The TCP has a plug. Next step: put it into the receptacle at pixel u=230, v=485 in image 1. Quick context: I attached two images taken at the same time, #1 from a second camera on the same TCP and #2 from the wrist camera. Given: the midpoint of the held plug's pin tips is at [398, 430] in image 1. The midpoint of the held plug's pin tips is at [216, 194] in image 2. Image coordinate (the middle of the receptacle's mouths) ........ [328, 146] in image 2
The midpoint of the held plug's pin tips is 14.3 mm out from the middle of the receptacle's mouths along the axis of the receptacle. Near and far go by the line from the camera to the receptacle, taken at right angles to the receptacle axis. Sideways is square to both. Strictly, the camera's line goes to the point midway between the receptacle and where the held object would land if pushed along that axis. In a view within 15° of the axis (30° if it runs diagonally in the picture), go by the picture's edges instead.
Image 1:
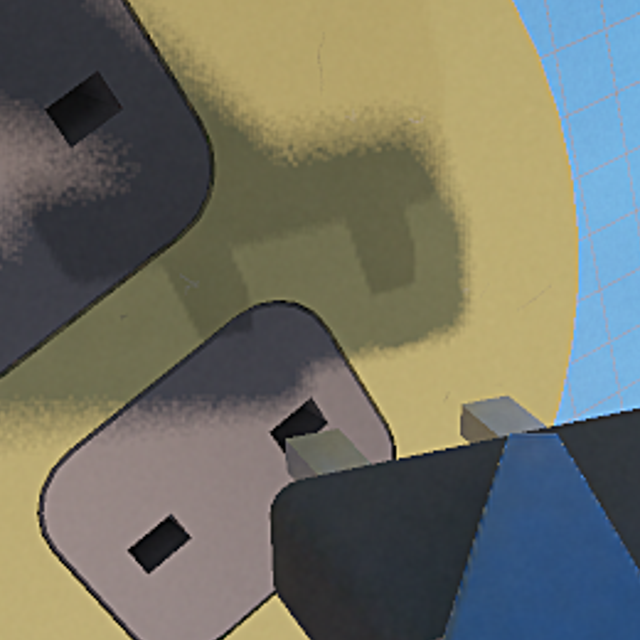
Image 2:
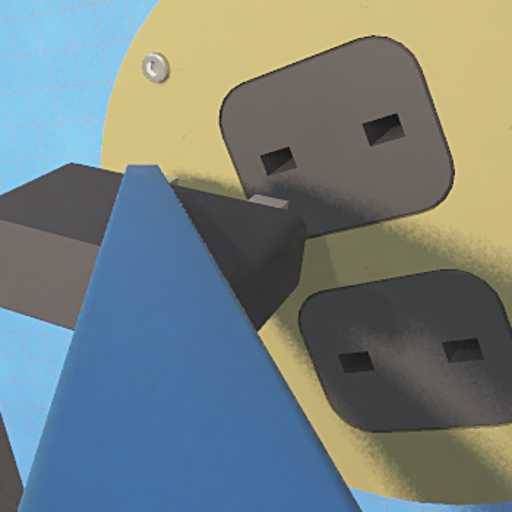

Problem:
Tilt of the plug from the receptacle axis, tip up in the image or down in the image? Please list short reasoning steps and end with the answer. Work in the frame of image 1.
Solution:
Tip at [398, 430]
20 mm back along its center line: [481, 508]
If it were straight, that would be at [496, 489]
The difference has a component of 23.7 px down in the image
At about 9.5 px/mm, that's 23.7 / 9.5 = 2.5 mm
Its back end leans asin(2.5 / 20) = 7° that way, so its tip points up in the image
=> up
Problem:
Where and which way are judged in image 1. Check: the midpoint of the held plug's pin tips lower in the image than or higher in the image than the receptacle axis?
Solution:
higher
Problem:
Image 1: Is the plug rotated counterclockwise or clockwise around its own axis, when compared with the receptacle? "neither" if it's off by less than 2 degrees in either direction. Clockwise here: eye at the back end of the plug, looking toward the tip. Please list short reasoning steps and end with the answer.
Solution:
Across its tip, its midline runs from [284, 453] to [505, 408]
Matched to the receptacle, that would run from [300, 502] to [495, 359]
So it's rolled about 28° clockwise
=> clockwise
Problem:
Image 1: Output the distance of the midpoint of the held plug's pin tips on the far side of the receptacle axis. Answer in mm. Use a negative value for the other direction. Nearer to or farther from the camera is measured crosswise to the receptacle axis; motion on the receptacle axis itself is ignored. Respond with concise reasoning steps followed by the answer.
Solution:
Image 1: tip at [398, 430], receptacle at [230, 485]
Image 2: tip at [216, 194], receptacle at [328, 146]
Let g be the gap along the axis, d the offset away from image 1's camera, and s the offset downward in image 1
s ≈ -16.8 mm
In image 1 it looks 10.7 mm out along the axis: 0.54 g + 0.84 d + 0.08 s = 10.7
In image 2 it looks -5.8 mm across the axis (down is positive): -1.0 d + 0.04 s = -5.8
Solving: g = 14.3 mm, d = 5.1 mm
=> 5.1
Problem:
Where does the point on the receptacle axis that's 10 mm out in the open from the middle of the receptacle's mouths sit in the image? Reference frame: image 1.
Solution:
[267, 514]
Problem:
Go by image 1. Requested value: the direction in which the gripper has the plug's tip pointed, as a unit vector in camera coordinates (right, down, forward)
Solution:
[-0.48, -0.50, 0.72]
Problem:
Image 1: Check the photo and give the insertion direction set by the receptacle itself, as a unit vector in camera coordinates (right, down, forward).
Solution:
[-0.56, -0.40, 0.72]
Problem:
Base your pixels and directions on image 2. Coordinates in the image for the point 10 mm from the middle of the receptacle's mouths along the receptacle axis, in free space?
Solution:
[306, 163]
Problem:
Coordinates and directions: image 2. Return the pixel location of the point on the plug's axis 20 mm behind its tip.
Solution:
[170, 227]
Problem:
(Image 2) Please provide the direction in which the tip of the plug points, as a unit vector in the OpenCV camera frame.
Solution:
[0.48, -0.34, 0.80]
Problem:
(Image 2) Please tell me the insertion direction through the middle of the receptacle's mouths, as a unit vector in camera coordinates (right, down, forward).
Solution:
[0.56, -0.40, 0.72]
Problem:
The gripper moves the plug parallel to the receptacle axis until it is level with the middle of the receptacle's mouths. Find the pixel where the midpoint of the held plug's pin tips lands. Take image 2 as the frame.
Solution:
[250, 170]
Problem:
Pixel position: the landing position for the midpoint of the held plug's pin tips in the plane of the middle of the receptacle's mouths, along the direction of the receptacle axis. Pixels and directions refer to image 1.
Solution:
[339, 393]
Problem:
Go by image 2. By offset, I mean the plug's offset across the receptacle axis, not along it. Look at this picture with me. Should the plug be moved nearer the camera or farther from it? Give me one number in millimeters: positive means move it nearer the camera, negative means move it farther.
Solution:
+16.8 mm
